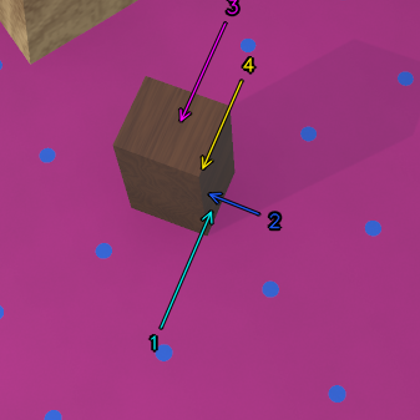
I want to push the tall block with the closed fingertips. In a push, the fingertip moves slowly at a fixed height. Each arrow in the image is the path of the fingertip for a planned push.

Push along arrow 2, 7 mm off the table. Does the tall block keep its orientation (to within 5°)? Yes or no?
Yes
